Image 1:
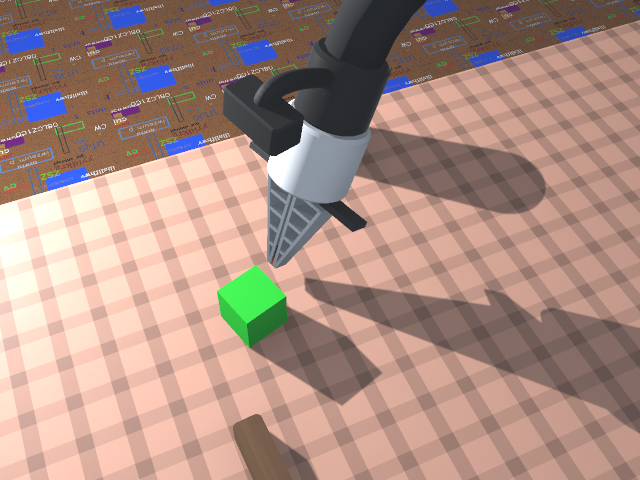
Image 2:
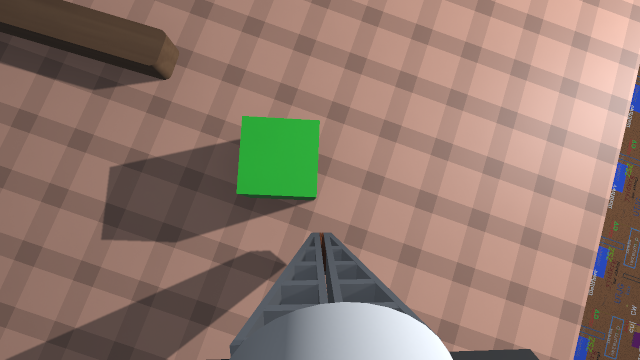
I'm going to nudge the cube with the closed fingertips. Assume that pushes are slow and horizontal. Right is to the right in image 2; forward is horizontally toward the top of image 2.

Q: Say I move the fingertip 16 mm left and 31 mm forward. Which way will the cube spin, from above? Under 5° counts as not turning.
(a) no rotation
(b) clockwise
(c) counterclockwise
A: a

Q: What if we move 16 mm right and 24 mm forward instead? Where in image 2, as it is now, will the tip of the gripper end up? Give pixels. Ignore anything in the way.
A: [348, 201]

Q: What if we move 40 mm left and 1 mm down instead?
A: [250, 242]

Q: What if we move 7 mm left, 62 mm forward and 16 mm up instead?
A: [310, 128]

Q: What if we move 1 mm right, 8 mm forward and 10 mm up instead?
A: [324, 228]

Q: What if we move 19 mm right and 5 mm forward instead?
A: [354, 233]
